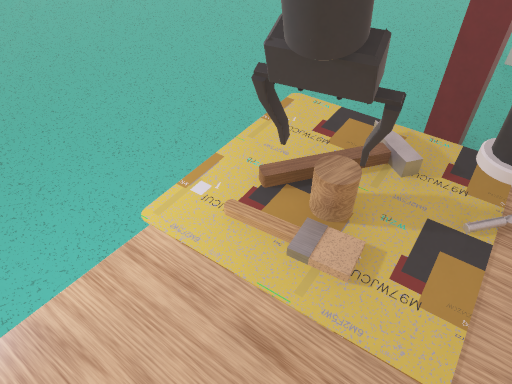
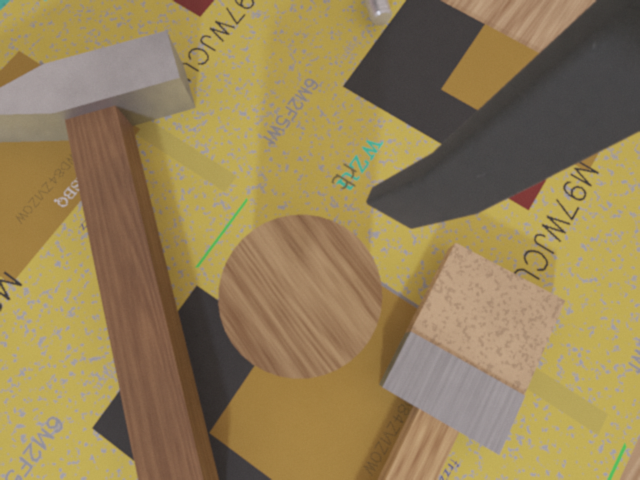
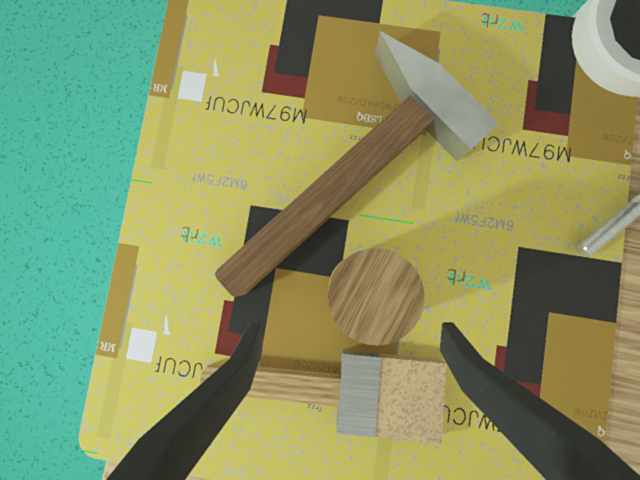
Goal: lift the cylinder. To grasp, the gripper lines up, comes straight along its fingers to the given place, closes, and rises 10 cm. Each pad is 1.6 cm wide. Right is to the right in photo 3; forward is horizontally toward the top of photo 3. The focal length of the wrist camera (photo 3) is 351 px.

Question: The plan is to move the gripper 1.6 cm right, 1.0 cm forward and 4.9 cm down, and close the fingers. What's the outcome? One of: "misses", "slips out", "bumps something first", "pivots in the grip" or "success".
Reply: success

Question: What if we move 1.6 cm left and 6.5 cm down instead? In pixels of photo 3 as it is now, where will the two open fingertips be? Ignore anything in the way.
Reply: (256, 317) and (384, 317)

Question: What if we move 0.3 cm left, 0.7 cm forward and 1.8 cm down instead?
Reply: (262, 317) and (422, 317)

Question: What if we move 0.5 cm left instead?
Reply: (252, 337) and (430, 336)

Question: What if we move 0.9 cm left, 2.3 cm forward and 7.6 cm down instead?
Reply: (270, 281) and (391, 280)
